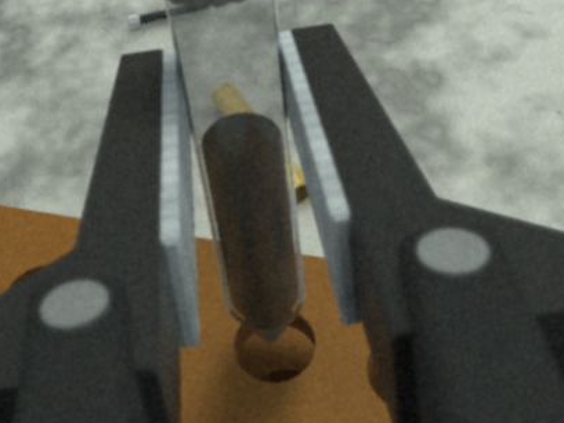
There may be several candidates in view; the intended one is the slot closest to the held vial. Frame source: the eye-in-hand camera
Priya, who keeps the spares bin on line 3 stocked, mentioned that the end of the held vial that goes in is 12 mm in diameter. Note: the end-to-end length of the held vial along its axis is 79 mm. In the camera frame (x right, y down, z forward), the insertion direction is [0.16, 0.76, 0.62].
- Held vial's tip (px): (270, 333)
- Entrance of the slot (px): (274, 343)
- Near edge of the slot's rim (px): (281, 382)
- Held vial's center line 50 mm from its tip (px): (236, 104)
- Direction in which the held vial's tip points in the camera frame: [0.14, 0.77, 0.63]
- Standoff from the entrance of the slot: 1.4 mm
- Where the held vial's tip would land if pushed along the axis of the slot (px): (271, 337)

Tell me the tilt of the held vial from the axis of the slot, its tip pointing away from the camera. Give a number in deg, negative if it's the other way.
0

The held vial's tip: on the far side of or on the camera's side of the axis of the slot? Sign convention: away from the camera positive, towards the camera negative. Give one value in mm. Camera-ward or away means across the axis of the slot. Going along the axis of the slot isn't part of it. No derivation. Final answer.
1.0

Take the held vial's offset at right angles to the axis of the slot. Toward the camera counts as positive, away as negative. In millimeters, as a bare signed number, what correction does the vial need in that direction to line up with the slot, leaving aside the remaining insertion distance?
1.0
